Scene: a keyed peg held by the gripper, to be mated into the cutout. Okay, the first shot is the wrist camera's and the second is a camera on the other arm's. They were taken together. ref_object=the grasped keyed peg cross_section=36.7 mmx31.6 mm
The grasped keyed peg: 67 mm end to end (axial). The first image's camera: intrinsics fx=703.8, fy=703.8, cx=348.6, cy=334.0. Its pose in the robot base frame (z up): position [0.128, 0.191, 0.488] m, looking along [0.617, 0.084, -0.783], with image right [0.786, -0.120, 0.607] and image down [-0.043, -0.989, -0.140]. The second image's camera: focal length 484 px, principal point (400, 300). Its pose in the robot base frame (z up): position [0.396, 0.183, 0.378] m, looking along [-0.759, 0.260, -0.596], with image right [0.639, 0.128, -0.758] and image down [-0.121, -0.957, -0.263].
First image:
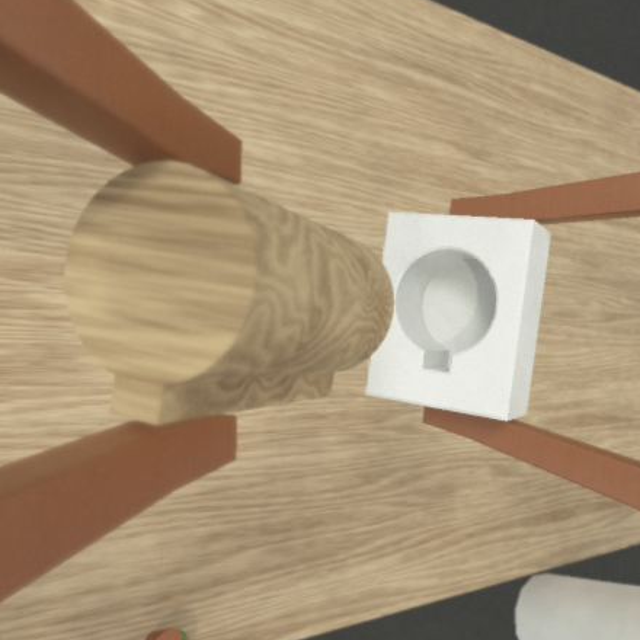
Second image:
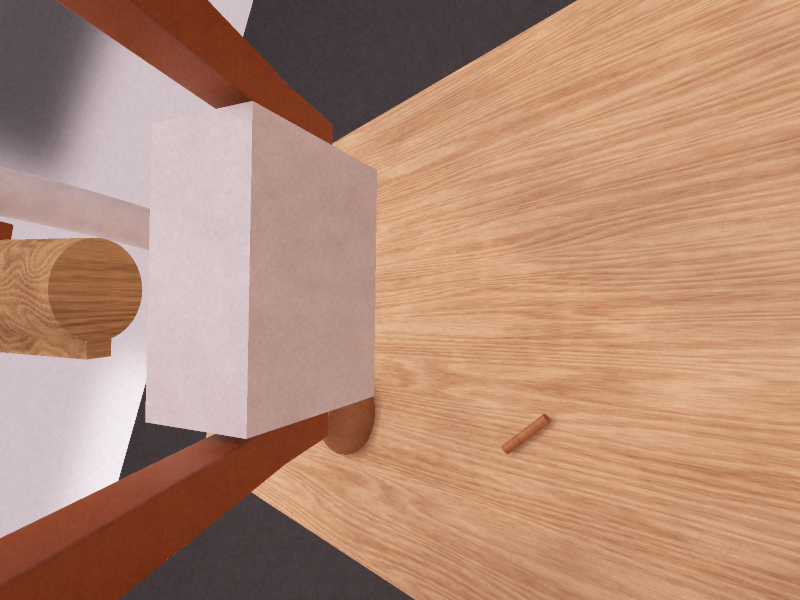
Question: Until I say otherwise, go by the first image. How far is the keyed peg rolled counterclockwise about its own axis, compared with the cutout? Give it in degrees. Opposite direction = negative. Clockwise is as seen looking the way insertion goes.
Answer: -2

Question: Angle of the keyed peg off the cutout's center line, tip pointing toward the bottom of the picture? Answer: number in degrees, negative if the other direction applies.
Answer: 1

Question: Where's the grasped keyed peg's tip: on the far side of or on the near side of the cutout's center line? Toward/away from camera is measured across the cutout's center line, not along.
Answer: far side

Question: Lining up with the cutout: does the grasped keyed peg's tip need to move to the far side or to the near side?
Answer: near side

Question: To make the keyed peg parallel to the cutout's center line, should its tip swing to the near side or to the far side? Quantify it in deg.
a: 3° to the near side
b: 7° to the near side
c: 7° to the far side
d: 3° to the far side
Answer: b

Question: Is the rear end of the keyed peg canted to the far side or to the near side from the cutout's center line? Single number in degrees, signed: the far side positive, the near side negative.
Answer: -7

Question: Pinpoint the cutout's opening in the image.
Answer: (443, 301)

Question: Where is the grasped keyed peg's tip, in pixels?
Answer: (328, 303)

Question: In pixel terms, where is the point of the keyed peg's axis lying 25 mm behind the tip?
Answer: (282, 295)

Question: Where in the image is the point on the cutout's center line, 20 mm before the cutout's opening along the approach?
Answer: (419, 297)

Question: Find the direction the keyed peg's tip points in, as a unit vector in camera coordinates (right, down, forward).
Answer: [0.34, 0.02, 0.94]

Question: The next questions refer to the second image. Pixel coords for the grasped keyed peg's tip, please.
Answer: (99, 289)

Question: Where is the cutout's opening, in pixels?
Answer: (233, 266)

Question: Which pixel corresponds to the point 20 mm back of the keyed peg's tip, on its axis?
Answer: (52, 288)

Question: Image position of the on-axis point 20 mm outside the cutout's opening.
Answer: (175, 268)

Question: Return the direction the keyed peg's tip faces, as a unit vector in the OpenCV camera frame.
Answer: [0.95, 0.02, -0.32]

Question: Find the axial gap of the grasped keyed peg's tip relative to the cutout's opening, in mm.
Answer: 60.2 mm

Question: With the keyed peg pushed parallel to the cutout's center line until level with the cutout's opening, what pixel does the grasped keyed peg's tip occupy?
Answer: (252, 288)

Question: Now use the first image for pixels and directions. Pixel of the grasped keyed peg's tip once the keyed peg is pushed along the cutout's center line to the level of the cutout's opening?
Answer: (421, 315)
